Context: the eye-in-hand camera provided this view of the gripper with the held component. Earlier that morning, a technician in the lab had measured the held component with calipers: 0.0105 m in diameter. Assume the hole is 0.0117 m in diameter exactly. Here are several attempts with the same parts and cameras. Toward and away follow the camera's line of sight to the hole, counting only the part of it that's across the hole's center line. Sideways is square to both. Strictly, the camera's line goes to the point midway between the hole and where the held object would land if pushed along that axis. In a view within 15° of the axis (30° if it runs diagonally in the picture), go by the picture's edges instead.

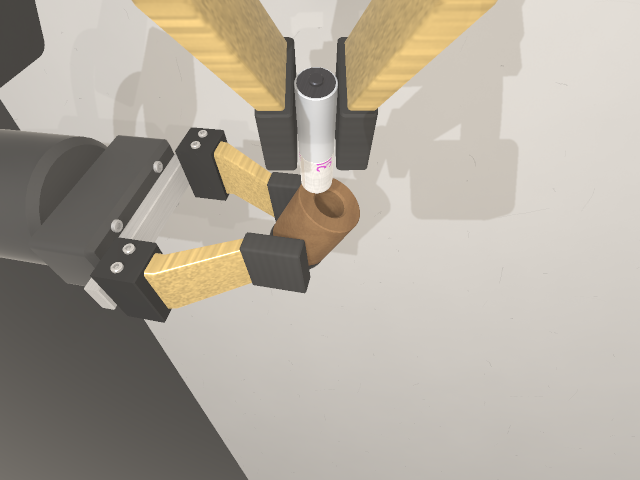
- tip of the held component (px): (316, 180)
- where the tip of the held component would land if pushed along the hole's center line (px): (310, 189)

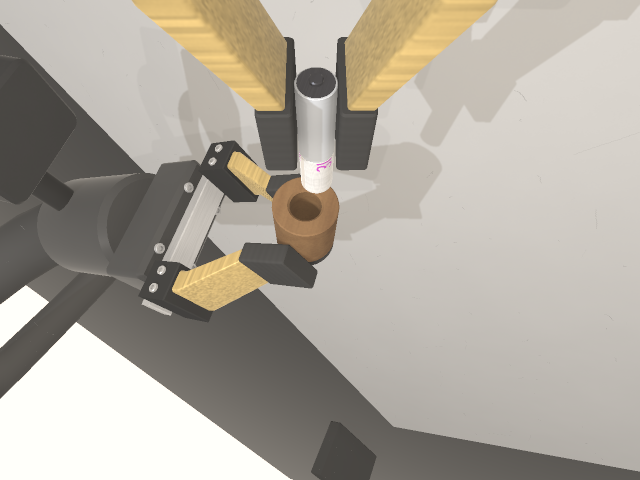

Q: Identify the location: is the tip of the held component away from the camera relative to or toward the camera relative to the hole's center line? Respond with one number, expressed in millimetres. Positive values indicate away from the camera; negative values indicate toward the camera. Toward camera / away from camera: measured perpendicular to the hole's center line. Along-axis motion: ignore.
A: 3.9
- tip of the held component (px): (316, 180)
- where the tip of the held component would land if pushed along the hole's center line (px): (315, 195)

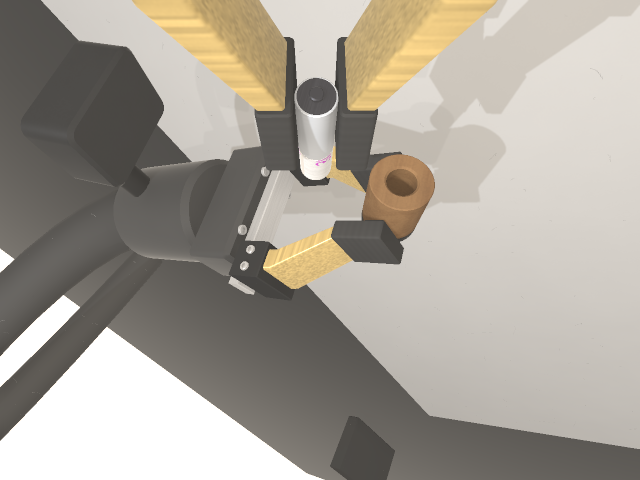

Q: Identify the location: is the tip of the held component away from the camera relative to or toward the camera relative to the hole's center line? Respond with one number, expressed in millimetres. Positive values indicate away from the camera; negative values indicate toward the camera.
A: -7.1
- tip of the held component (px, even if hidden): (315, 166)
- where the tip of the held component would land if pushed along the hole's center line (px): (315, 183)

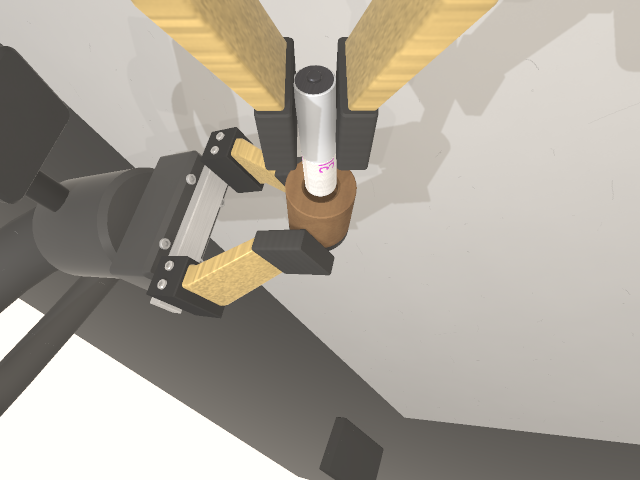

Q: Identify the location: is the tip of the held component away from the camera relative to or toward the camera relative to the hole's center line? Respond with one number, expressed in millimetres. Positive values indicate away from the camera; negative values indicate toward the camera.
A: 0.5
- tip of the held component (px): (320, 183)
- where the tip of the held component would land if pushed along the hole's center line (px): (320, 184)

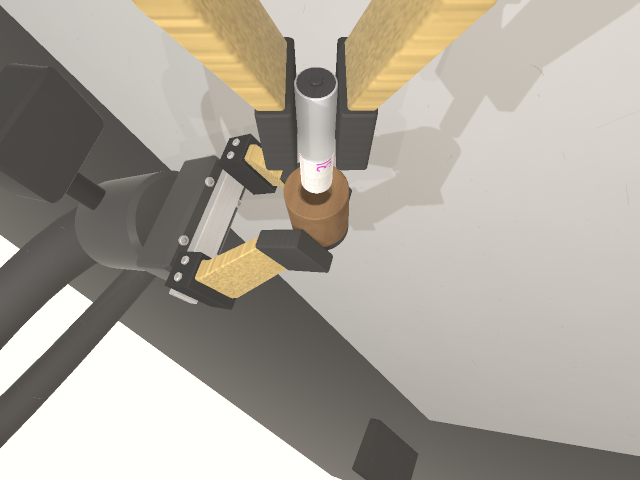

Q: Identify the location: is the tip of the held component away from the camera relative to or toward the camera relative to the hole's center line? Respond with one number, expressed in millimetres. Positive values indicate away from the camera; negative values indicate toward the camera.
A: -3.0
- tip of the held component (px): (316, 180)
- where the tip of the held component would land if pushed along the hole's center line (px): (318, 196)

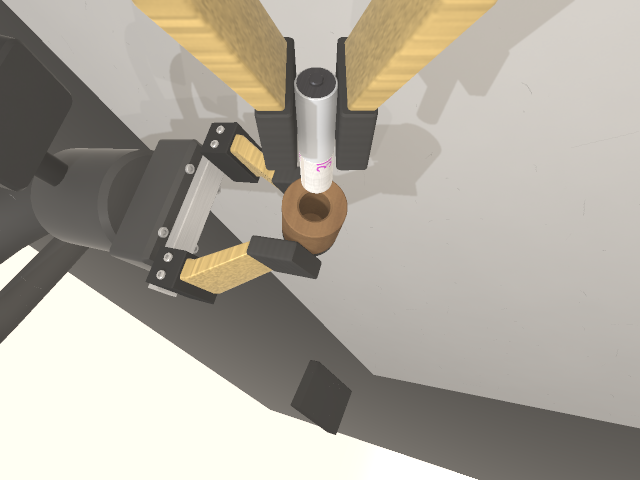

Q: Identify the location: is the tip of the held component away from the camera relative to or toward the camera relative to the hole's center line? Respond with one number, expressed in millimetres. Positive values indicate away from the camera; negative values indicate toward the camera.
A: 4.2
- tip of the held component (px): (316, 180)
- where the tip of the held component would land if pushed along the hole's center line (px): (314, 194)

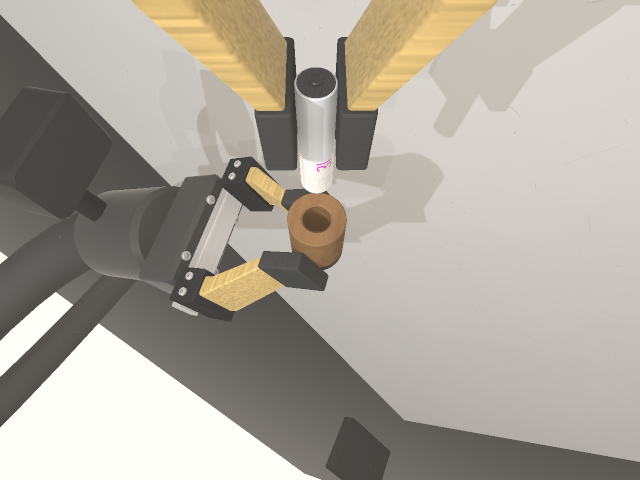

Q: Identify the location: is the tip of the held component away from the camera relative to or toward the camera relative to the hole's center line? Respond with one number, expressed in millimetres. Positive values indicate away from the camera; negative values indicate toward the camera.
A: 0.0
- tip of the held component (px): (316, 180)
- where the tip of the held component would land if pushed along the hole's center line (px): (316, 218)

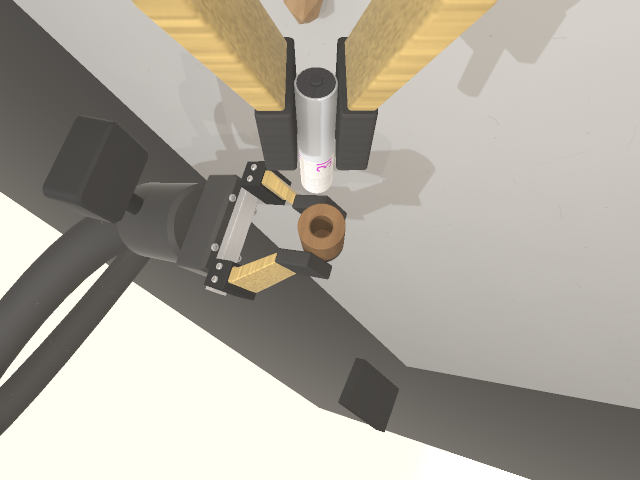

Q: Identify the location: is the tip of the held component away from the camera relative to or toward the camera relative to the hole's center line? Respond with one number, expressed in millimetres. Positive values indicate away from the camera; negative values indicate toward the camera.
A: -5.0
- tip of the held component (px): (316, 180)
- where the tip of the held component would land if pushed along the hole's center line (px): (321, 235)
